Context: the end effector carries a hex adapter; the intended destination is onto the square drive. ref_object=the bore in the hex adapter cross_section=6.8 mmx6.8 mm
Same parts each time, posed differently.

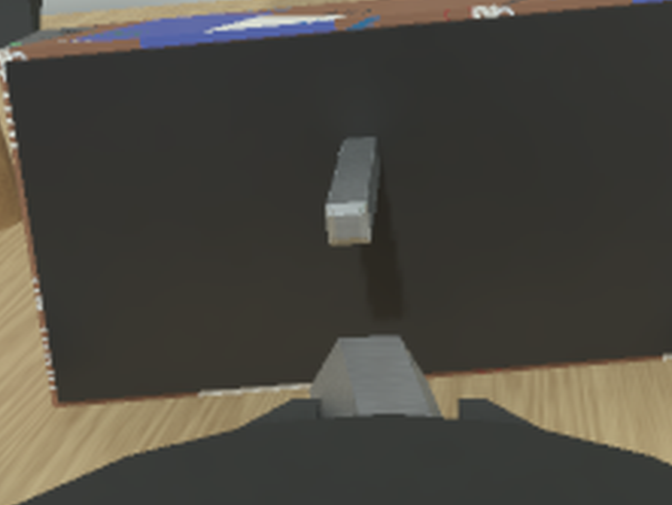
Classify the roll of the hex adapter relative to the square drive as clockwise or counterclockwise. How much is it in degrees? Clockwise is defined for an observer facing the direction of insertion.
clockwise, 6 degrees
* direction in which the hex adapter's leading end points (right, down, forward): [-0.13, -0.17, 0.98]

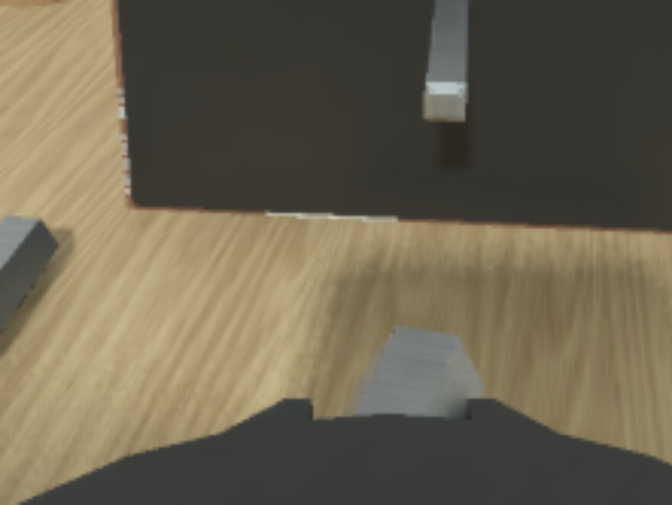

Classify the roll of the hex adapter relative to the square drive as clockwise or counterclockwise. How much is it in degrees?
0 degrees
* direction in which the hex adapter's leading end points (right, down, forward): [0.24, -0.33, 0.91]

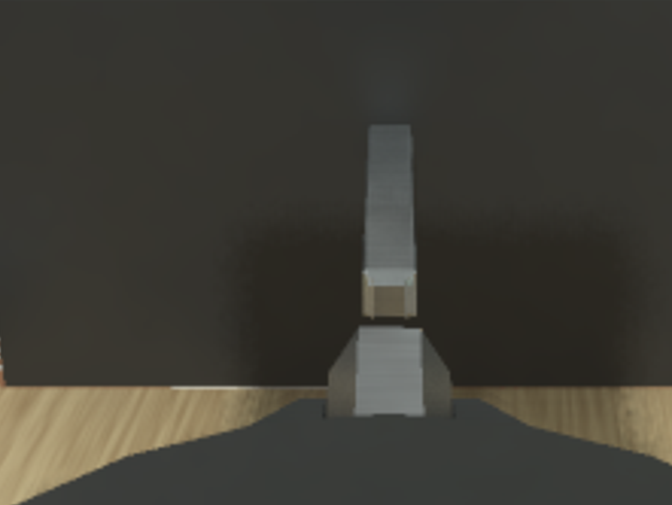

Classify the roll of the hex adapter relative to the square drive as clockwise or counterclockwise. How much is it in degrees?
0 degrees
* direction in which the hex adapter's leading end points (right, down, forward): [0.00, -0.38, 0.93]

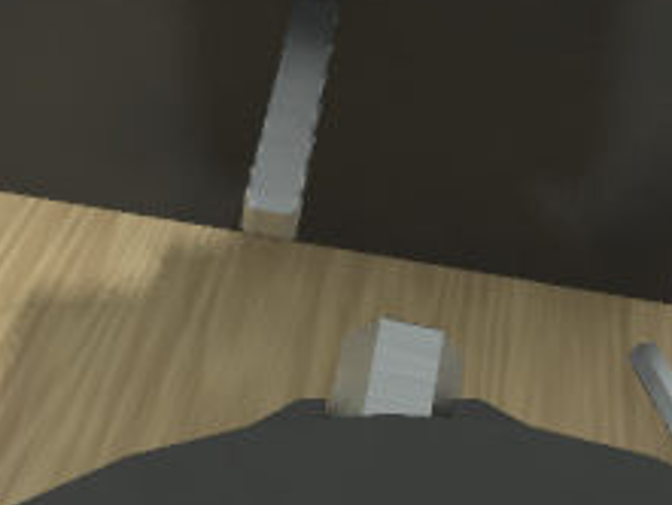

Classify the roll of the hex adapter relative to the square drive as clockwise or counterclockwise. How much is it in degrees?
clockwise, 1 degree
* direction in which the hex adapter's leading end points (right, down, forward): [0.16, -0.79, 0.59]
